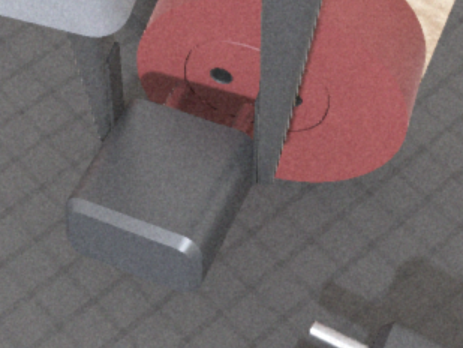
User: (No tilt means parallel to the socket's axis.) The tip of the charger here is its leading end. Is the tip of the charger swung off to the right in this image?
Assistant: Yes.
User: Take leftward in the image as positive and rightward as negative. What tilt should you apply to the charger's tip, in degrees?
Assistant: 6°
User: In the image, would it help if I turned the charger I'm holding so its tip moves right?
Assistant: No
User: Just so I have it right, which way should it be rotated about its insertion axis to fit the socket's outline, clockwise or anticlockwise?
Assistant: Clockwise
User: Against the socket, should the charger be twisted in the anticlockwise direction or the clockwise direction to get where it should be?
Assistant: clockwise
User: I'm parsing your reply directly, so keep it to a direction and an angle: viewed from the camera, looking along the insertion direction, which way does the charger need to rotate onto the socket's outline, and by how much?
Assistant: clockwise 7°
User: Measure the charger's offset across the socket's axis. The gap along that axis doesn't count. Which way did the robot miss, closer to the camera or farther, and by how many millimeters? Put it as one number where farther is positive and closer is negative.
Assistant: +8.9 mm
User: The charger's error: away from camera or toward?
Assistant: Away from the camera.
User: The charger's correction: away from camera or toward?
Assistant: Toward the camera.
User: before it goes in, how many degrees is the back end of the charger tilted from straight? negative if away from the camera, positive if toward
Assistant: +5°
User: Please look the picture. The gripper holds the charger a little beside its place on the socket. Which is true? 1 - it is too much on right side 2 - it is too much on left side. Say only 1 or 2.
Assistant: 2
